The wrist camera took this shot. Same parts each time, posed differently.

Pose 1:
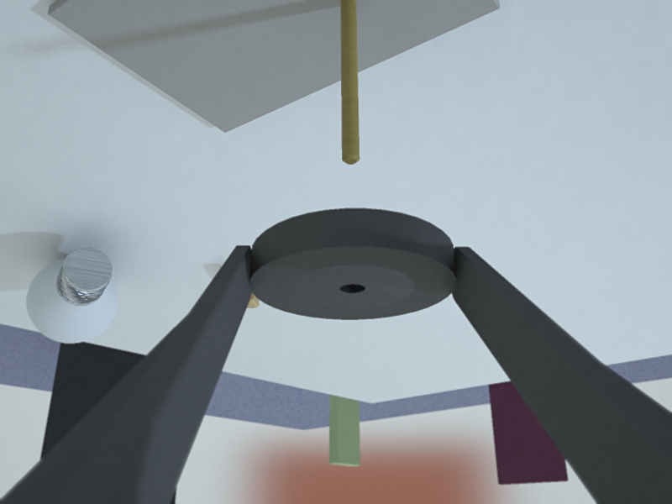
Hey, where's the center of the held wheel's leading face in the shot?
x=352, y=253

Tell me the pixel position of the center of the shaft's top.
x=350, y=161

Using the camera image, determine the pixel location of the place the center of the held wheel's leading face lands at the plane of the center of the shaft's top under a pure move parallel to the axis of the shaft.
x=350, y=161

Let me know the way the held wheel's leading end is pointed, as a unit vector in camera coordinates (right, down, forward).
[0.00, -0.92, 0.40]

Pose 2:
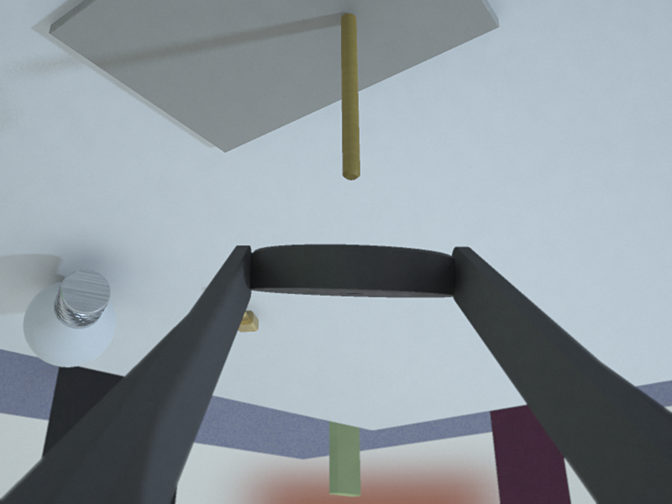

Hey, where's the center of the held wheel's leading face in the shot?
x=352, y=255

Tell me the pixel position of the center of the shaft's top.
x=351, y=177

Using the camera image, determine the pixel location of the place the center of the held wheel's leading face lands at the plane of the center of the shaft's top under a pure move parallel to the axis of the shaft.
x=351, y=176

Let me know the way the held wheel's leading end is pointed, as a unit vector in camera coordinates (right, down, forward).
[0.03, -0.99, 0.10]

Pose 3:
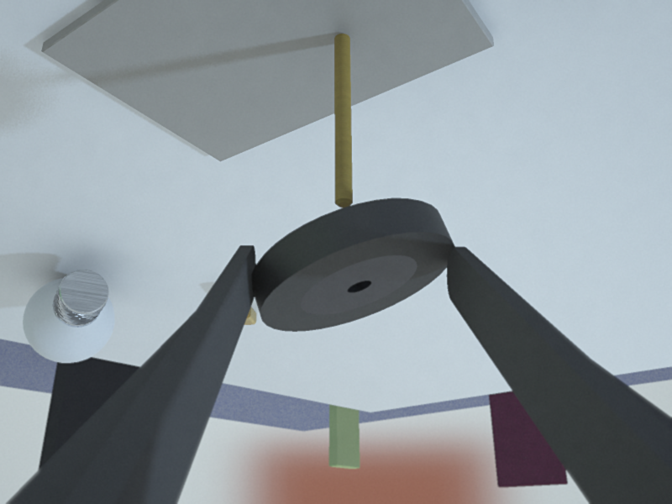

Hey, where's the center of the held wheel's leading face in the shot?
x=346, y=253

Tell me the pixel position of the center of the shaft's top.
x=343, y=205

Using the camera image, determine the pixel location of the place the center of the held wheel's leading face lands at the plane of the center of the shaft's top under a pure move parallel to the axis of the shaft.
x=346, y=196

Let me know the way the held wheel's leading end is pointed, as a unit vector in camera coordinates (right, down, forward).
[-0.32, -0.86, 0.40]
